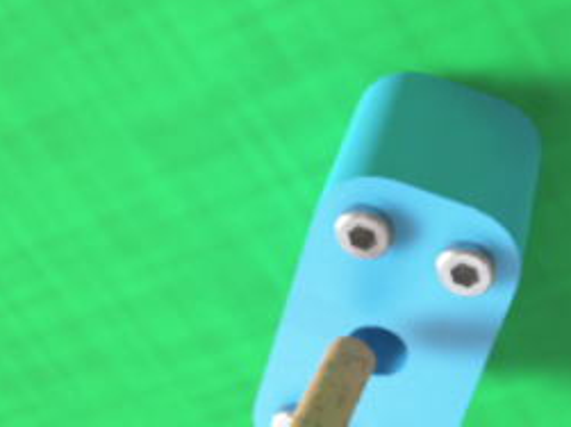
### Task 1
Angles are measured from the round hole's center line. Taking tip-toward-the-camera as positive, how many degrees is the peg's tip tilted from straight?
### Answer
-3.1 degrees

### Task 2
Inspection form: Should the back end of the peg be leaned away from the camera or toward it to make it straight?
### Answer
The back end should be leaned 3.1° away from the camera.

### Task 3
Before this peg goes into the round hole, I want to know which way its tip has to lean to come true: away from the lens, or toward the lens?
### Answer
Toward the lens

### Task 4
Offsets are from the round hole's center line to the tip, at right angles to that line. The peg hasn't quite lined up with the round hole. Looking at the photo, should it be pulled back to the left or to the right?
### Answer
It should be pulled back to the right.

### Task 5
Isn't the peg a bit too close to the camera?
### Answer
Yes

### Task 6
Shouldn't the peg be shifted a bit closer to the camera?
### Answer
No

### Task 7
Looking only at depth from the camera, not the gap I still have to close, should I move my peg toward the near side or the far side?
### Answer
Toward the far side.

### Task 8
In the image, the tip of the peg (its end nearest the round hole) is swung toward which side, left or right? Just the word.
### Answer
right

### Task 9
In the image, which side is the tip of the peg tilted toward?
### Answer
Right

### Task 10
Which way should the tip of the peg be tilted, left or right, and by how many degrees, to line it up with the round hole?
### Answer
Left, 5.6 degrees
